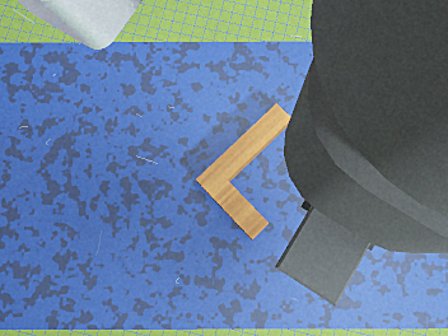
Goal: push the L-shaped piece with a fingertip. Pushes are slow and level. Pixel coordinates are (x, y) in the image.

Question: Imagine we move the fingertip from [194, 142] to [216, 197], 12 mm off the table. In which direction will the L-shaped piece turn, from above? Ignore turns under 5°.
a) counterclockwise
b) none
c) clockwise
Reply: a
